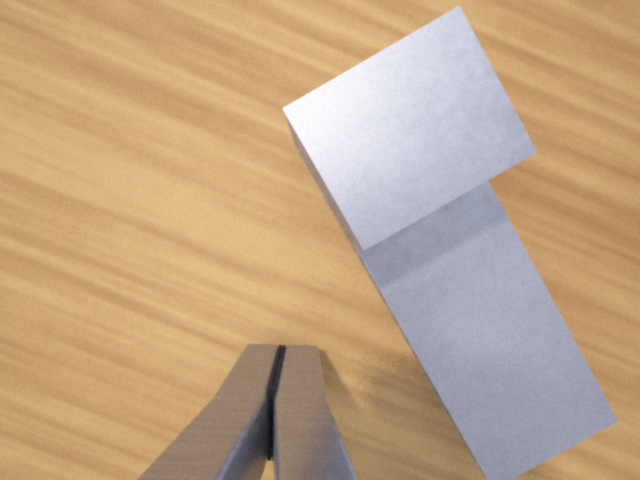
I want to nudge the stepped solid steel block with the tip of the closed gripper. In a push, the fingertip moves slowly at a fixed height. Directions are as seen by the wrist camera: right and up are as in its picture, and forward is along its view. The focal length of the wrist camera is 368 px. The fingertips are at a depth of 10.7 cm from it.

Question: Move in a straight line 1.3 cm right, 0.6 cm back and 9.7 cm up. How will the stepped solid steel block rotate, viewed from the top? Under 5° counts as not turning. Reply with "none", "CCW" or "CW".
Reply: CW
